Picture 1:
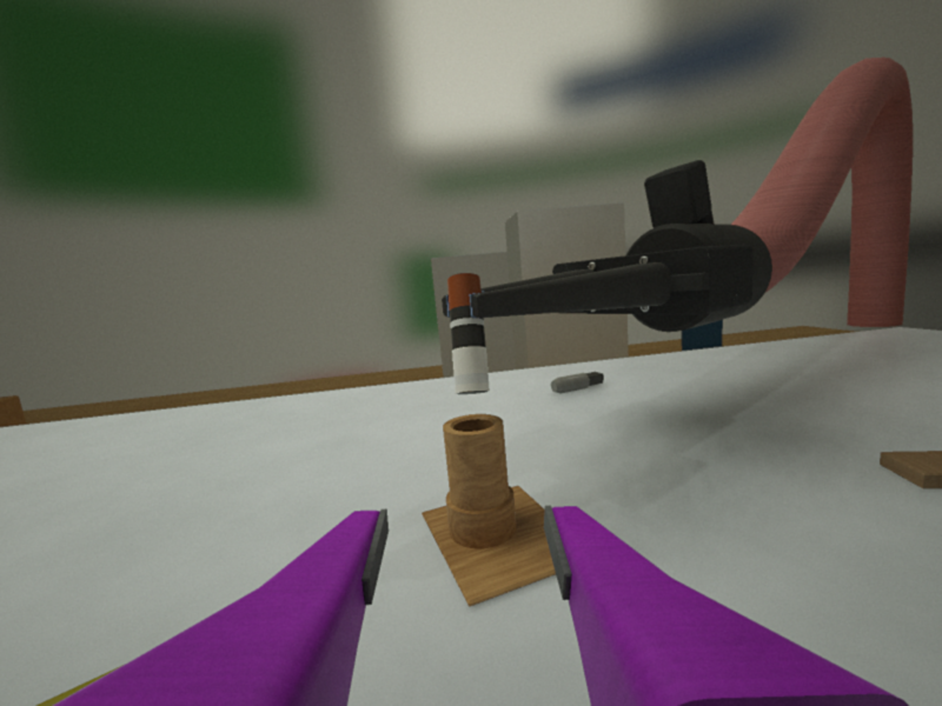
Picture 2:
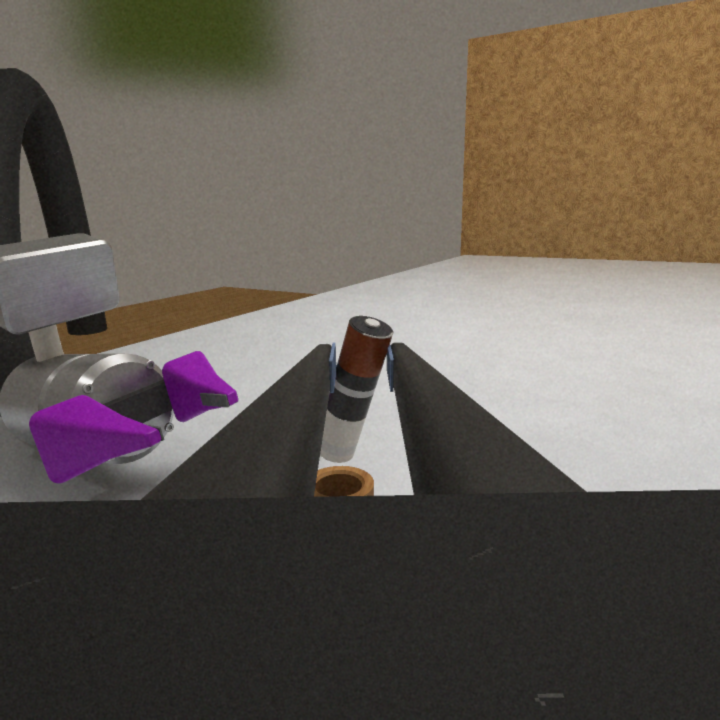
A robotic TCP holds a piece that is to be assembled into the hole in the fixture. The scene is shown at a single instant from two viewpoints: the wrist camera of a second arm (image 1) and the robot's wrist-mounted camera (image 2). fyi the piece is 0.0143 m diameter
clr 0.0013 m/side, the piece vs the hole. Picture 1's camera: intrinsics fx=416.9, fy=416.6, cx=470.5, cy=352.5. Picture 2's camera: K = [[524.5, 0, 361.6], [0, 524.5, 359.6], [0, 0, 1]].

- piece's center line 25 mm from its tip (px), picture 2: [351, 391]
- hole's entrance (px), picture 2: [338, 482]
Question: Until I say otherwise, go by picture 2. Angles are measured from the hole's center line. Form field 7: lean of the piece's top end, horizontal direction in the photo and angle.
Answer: Right, 15°
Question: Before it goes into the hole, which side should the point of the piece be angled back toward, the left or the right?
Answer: It should be angled back toward the right.
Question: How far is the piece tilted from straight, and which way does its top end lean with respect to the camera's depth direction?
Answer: 13 degrees, top end toward the camera
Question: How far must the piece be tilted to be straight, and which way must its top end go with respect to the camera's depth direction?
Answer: 13 degrees, top end away from the camera
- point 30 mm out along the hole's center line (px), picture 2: [336, 405]
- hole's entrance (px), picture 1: [472, 423]
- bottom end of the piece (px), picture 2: [334, 449]
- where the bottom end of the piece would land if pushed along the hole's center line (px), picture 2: [335, 483]
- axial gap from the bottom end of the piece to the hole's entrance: 13.4 mm
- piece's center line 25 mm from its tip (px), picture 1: [468, 334]
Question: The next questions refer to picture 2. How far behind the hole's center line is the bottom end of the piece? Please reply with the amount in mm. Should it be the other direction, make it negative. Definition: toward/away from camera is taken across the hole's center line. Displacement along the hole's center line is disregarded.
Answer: -0.5
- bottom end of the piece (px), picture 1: [472, 392]
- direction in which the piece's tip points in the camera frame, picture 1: [0.08, 0.98, -0.18]
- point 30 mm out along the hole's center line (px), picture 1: [466, 353]
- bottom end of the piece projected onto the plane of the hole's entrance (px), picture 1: [475, 423]
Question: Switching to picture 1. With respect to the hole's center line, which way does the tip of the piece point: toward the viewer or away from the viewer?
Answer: toward
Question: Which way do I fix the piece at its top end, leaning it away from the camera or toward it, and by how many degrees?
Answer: Toward the camera, 20°
